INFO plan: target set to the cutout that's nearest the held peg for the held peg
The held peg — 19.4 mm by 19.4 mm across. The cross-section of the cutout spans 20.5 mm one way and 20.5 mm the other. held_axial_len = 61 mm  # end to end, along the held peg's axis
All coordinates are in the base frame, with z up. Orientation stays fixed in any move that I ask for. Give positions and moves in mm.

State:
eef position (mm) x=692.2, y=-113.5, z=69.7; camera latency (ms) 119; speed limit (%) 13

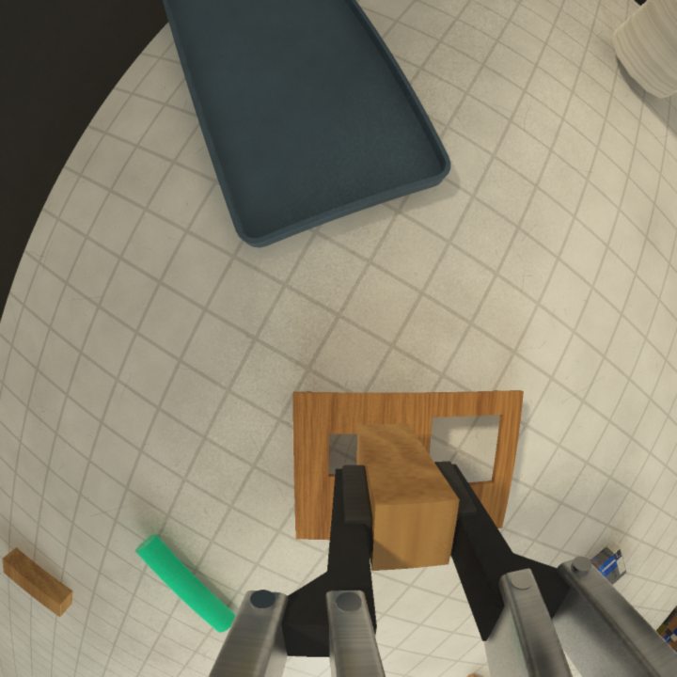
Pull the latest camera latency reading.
119 ms
